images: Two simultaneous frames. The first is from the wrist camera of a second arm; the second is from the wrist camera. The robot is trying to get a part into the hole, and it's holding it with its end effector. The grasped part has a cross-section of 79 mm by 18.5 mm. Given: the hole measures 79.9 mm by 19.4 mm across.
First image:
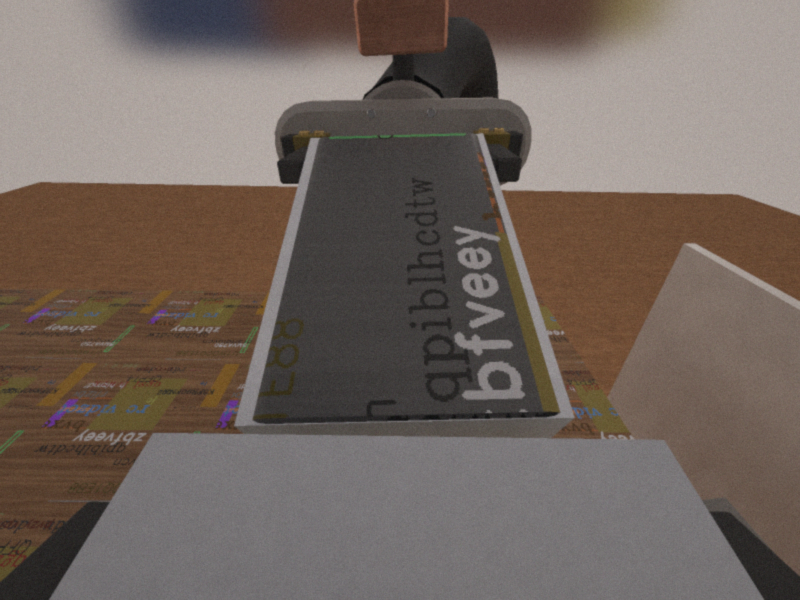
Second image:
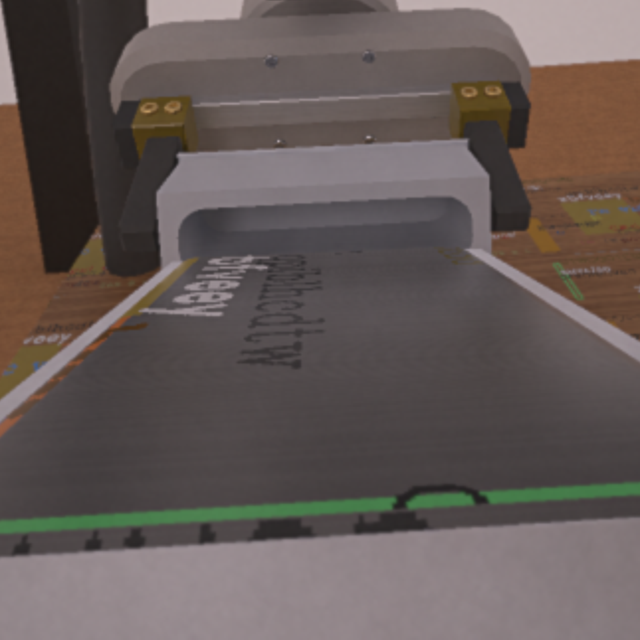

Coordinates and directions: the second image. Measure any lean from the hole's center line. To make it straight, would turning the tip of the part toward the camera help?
Yes
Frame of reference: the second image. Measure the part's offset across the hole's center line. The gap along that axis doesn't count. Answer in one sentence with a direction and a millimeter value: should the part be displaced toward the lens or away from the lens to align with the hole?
It should be displaced 8 mm toward the lens.
